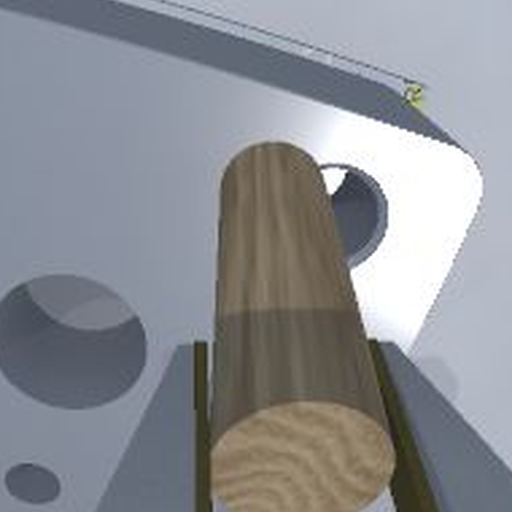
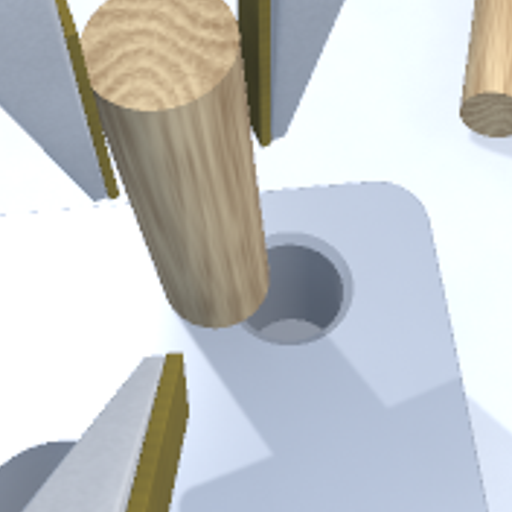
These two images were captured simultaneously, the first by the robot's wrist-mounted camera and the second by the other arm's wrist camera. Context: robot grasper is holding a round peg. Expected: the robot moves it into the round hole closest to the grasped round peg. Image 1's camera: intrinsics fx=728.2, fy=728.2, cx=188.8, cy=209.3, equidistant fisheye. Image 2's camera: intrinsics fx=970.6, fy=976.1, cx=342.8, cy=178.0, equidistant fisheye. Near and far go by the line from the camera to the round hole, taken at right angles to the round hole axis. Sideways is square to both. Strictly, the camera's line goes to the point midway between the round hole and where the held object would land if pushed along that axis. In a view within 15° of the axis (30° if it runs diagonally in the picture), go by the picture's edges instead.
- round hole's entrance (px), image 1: [331, 220]
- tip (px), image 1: [272, 190]
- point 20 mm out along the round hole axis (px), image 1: [349, 260]
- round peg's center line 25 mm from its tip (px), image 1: [279, 247]
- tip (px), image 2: [216, 277]
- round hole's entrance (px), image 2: [289, 287]
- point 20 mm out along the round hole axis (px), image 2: [288, 238]
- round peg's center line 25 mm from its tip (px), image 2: [202, 224]
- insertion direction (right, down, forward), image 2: [-0.03, 0.56, 0.83]
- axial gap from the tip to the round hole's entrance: 1.1 mm
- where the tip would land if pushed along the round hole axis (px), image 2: [216, 280]
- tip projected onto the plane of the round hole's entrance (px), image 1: [272, 188]

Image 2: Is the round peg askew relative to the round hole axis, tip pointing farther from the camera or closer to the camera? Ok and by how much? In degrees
5 degrees farther

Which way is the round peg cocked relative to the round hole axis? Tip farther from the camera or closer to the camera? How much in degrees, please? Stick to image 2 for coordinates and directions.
5 degrees farther

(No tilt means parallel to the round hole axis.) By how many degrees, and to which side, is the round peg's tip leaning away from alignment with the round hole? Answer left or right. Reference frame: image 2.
2 degrees, right

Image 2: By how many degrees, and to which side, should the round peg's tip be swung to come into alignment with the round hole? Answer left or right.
2 degrees, left

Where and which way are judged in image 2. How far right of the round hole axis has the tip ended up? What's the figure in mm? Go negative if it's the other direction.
-15.0

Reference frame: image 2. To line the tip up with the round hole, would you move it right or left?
right

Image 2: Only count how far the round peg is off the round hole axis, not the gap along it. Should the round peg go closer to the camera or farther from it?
Closer

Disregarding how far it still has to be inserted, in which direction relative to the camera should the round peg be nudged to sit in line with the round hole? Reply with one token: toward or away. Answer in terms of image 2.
toward

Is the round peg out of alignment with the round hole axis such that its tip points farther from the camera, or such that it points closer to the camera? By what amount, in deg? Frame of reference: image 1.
3 degrees closer

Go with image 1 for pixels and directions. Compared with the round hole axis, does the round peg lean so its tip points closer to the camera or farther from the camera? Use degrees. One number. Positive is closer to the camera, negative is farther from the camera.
3

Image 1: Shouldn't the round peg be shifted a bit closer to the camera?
No

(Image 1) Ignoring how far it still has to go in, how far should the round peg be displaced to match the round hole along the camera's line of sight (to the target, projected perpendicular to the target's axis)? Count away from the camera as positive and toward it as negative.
+12.0 mm
